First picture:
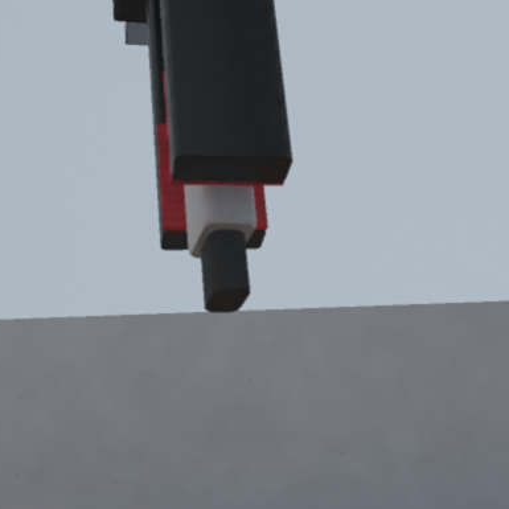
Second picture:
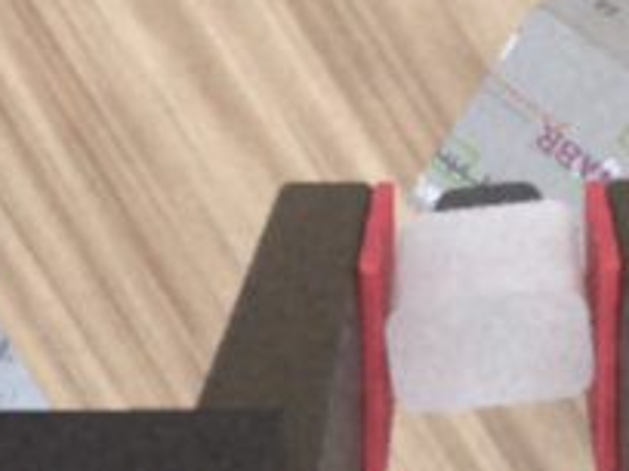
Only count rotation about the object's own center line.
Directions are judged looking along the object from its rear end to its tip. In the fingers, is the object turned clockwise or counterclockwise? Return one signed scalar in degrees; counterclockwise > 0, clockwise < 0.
6
